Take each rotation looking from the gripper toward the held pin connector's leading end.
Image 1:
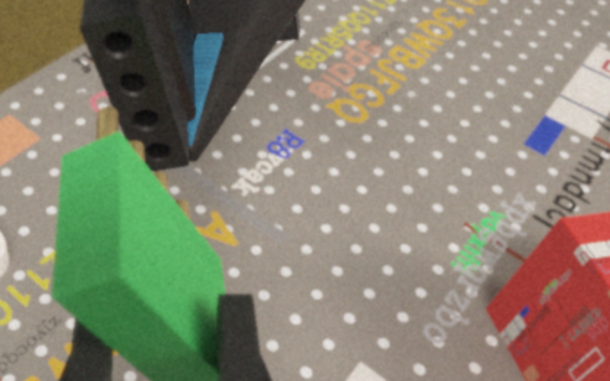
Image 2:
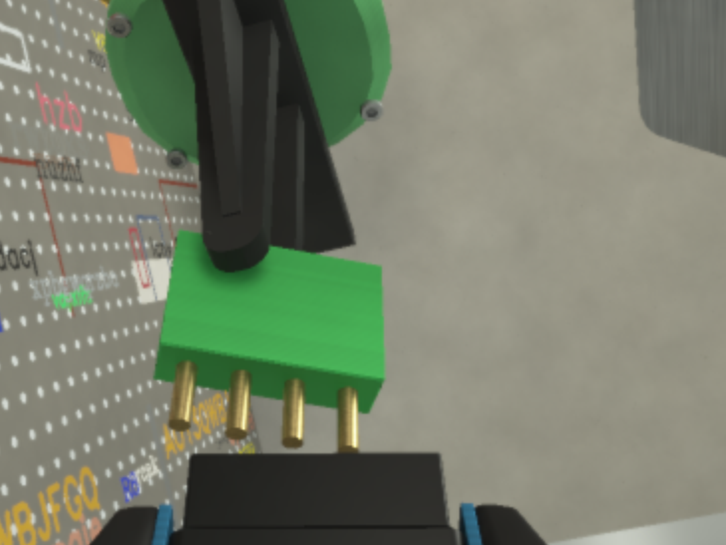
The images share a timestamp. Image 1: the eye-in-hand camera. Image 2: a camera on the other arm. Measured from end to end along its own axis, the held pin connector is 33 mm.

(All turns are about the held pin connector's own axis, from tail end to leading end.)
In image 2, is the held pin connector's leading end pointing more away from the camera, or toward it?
toward
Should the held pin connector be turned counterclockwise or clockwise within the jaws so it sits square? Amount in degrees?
27.5° clockwise
